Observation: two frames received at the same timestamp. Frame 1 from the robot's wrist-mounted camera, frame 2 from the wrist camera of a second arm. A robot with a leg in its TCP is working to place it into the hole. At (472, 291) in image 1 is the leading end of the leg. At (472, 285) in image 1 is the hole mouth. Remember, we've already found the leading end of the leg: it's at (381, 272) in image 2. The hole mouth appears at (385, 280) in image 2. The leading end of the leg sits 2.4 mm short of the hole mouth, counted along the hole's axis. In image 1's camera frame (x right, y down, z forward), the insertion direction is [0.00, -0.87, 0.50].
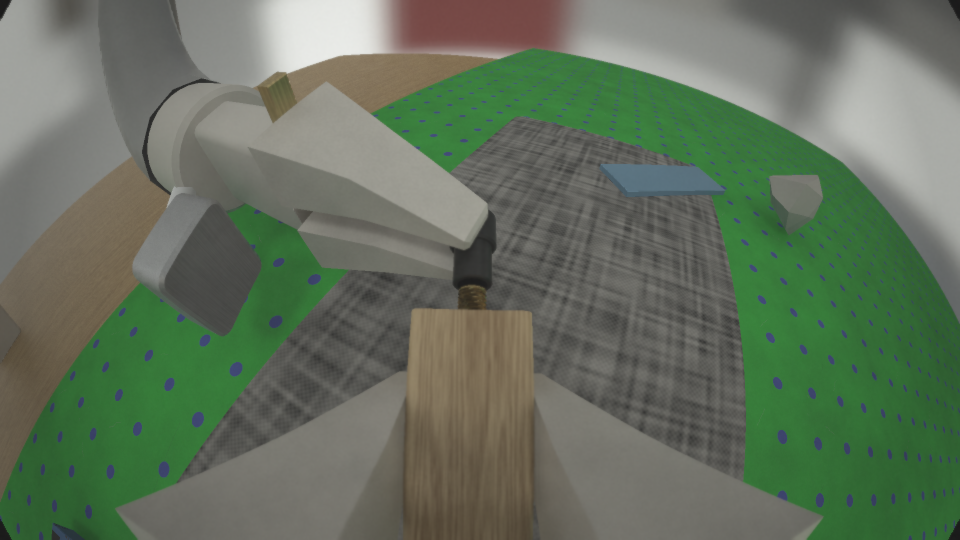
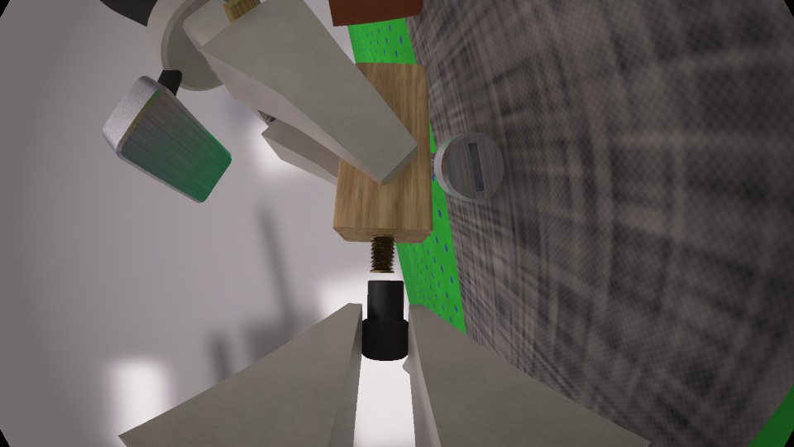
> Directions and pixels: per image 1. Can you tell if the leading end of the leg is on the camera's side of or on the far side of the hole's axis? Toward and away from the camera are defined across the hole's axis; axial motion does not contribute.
Camera's side

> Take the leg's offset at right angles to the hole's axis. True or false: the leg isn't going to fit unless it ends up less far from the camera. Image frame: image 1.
False

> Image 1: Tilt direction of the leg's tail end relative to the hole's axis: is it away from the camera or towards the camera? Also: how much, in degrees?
Away, 1°

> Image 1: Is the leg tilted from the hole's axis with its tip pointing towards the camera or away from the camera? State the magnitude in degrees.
Towards, 1°

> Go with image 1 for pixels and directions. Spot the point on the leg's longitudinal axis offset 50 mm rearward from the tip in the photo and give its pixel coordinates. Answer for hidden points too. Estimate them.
(468, 480)

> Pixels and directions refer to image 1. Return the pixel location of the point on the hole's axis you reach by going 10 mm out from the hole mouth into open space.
(471, 318)

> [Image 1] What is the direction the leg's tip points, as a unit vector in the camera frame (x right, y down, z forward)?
[0.01, -0.87, 0.49]

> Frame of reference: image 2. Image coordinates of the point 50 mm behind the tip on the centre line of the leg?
(387, 130)

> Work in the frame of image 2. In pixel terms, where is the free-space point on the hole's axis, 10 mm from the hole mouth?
(386, 248)

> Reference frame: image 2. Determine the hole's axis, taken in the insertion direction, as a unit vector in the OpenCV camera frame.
[-0.01, 0.98, -0.22]

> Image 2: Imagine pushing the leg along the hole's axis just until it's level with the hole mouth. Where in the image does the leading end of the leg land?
(381, 280)

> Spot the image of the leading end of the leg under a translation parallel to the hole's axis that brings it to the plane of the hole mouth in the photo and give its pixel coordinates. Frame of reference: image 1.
(472, 283)
